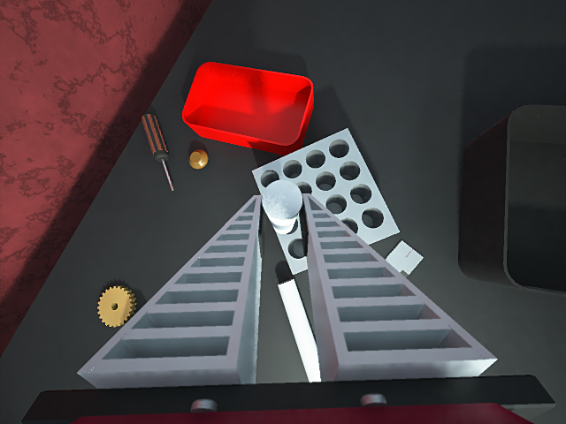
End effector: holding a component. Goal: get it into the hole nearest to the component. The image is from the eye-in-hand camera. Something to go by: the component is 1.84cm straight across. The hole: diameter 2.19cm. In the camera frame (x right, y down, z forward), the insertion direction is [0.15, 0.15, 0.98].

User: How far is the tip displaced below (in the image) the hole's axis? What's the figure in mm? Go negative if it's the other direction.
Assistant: 3.6
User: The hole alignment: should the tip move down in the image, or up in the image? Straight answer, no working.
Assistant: up
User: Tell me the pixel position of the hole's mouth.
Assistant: [288, 224]
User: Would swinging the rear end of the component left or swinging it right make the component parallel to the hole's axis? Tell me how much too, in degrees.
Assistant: left, 8.6 degrees
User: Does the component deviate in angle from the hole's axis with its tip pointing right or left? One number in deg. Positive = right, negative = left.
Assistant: -8.6
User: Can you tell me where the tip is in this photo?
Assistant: [283, 224]
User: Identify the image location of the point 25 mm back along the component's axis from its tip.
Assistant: [282, 221]
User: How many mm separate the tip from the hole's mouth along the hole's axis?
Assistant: Hard to tell from nearly end-on: about 20 to 46 mm. A side view would help.
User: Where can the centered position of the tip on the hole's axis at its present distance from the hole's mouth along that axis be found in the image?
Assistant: [282, 220]
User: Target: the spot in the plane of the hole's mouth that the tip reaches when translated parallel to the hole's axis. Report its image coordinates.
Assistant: [288, 227]
